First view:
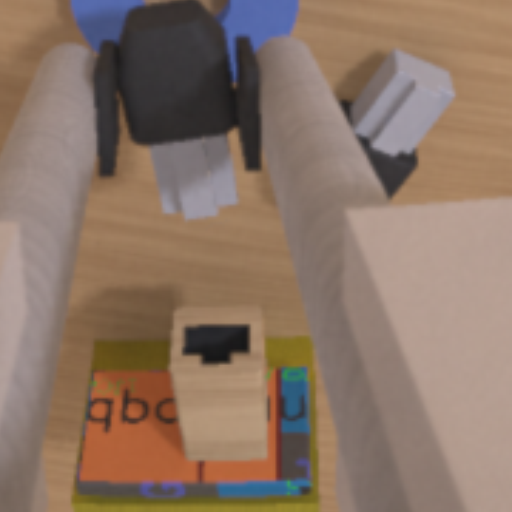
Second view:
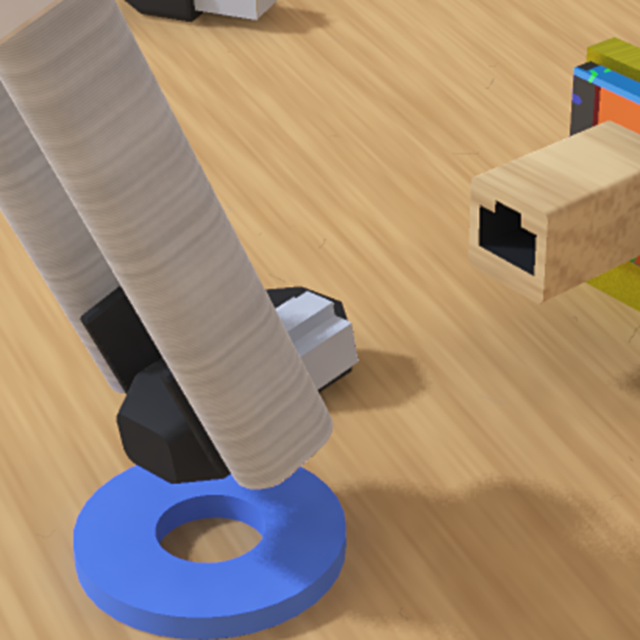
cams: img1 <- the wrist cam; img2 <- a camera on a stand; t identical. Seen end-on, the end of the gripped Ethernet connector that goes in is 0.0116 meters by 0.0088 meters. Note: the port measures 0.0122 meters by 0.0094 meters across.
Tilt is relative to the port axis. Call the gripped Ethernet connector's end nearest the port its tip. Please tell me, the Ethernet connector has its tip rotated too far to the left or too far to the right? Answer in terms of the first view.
Too far to the right.
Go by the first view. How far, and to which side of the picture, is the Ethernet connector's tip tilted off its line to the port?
4° to the right
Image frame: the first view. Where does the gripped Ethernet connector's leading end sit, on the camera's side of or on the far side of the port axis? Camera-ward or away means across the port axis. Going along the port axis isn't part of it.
far side
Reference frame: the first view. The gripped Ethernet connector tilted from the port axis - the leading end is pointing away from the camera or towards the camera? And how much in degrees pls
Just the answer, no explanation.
towards, 7°
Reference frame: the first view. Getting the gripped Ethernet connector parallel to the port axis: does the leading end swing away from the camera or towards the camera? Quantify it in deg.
away, 7°
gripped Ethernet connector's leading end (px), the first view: (200, 197)
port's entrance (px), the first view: (216, 339)
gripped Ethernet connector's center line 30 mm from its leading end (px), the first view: (166, 33)
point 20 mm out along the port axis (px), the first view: (208, 266)
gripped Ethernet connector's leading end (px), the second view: (326, 328)
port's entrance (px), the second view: (506, 240)
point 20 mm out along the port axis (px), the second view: (407, 285)
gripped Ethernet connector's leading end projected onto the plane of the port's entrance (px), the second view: (506, 246)
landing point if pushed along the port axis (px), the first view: (217, 334)
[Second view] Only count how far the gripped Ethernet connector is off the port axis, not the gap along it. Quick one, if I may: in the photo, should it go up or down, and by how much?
Up, 0.9 mm
